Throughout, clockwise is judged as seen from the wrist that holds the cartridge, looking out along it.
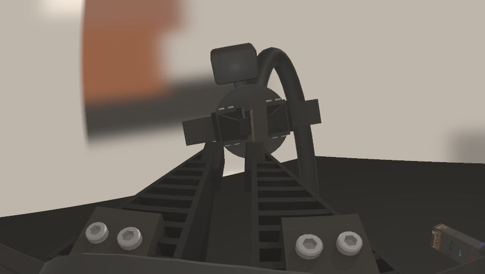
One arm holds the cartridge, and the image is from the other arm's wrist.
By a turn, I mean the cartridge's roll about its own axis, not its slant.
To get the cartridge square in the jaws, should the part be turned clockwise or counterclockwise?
Clockwise
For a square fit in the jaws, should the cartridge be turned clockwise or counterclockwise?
Clockwise
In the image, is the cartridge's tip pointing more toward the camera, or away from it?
Toward
